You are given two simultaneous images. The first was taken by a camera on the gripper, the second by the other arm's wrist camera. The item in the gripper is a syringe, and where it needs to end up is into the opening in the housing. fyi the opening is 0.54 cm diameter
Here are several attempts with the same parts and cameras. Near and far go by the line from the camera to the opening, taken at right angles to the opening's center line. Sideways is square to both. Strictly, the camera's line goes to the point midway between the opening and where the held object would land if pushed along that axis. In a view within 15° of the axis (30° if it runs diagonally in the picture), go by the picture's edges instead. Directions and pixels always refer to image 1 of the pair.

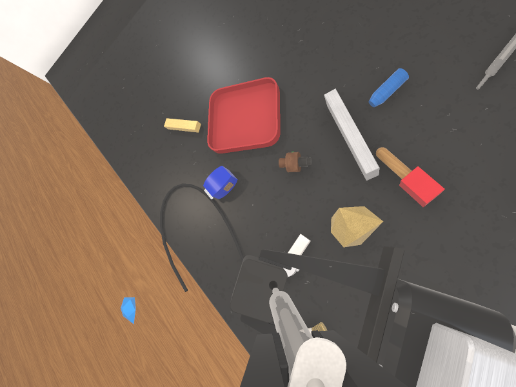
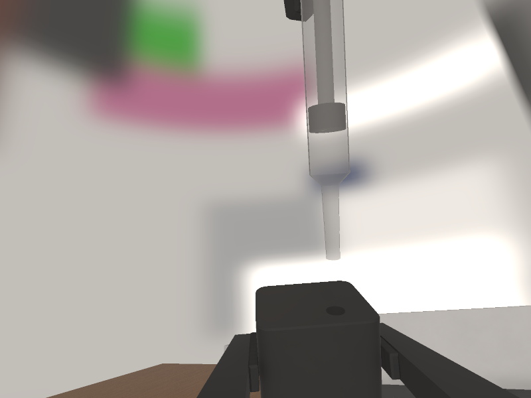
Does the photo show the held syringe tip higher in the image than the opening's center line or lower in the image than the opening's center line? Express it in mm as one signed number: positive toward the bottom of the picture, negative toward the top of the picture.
0
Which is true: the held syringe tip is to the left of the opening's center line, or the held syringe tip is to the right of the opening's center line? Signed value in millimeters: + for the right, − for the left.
0
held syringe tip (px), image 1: (275, 291)
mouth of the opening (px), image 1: (273, 285)
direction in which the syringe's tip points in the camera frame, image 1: [-0.03, 0.11, 0.99]

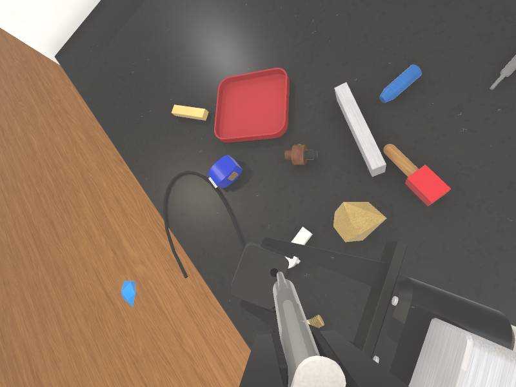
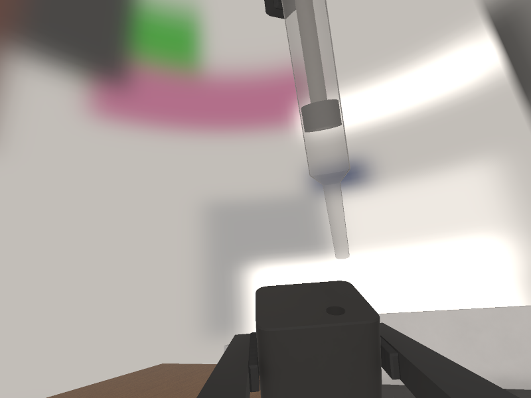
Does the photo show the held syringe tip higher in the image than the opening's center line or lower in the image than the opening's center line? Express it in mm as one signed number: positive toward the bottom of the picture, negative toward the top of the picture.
-2
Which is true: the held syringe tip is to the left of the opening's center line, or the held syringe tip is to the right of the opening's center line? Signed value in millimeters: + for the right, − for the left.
2
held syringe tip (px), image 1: (279, 274)
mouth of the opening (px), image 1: (274, 272)
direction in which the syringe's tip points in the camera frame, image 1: [0.00, -0.03, 1.00]

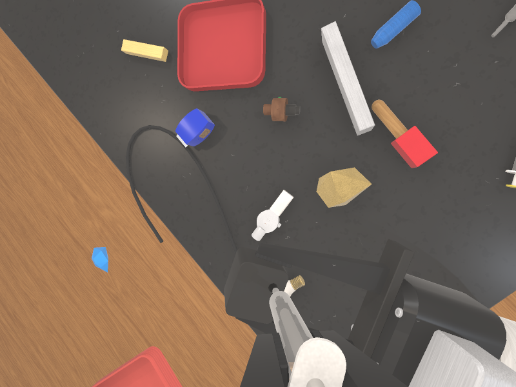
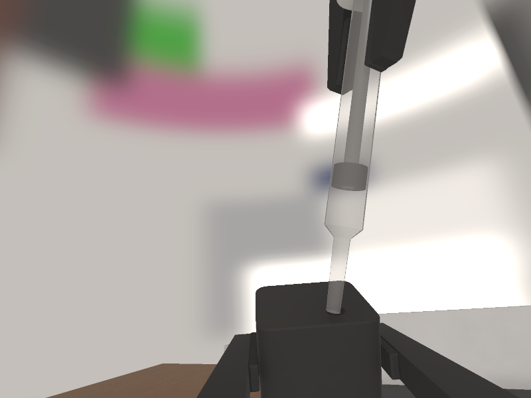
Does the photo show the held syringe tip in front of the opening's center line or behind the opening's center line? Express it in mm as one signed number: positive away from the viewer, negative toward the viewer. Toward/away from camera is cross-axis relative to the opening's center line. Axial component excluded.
2
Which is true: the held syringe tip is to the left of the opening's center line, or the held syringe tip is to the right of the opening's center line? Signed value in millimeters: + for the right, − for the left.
1
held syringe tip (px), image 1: (275, 291)
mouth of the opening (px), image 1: (273, 287)
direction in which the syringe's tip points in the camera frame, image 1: [-0.03, 0.11, 0.99]

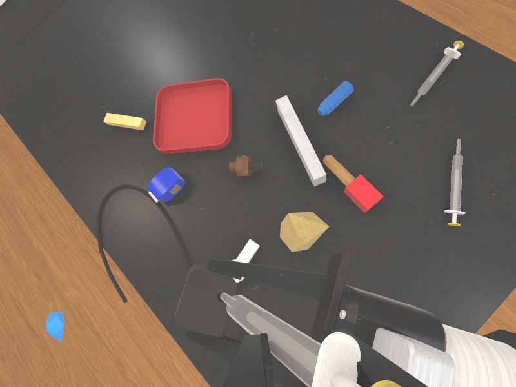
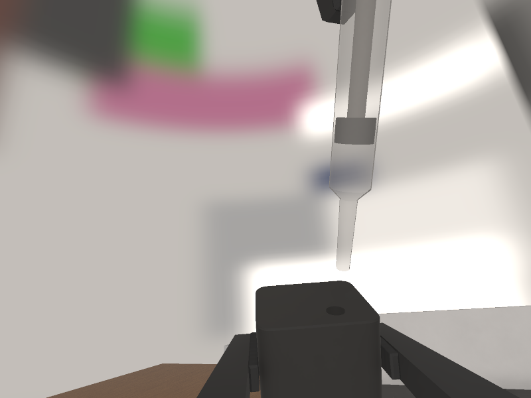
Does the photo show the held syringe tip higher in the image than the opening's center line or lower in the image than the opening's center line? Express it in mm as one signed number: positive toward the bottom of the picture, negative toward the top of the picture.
-3
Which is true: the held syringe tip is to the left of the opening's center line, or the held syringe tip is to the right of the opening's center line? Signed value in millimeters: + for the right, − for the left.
0
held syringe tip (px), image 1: (223, 295)
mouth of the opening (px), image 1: (222, 297)
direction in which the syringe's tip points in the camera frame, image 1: [-0.40, 0.11, 0.91]
